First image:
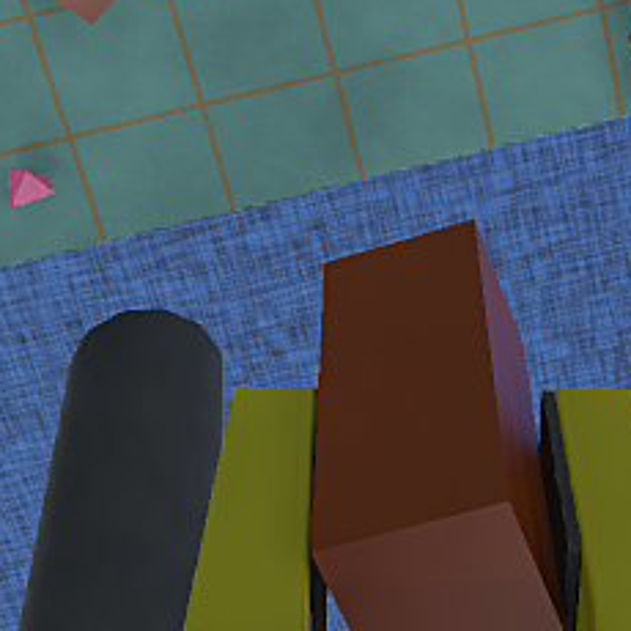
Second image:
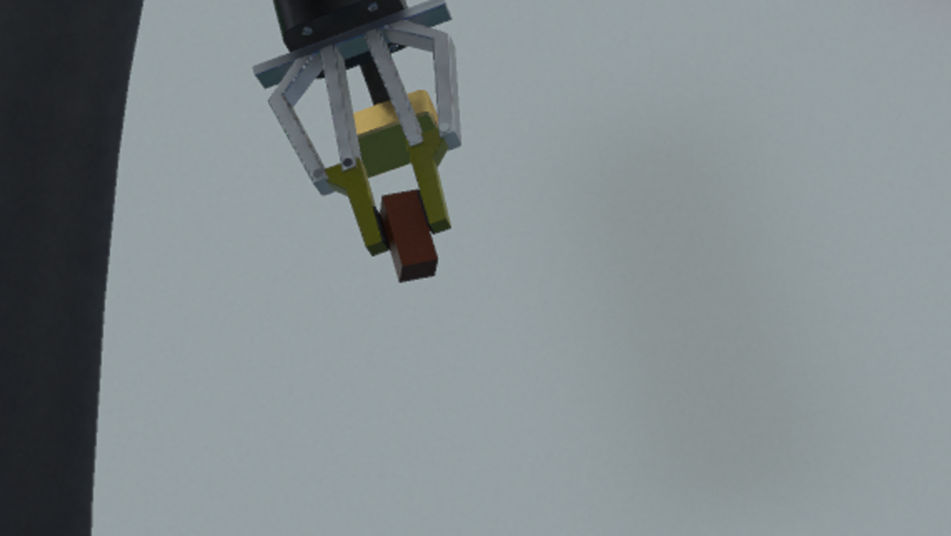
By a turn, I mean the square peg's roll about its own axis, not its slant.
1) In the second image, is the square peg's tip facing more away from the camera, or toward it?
Toward
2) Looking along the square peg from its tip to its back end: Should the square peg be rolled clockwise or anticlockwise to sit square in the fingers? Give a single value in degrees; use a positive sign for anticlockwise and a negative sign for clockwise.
20
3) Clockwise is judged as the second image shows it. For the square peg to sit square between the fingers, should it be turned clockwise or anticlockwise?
Anticlockwise
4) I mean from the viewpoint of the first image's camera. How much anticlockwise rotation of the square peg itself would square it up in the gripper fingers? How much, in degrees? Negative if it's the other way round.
-20
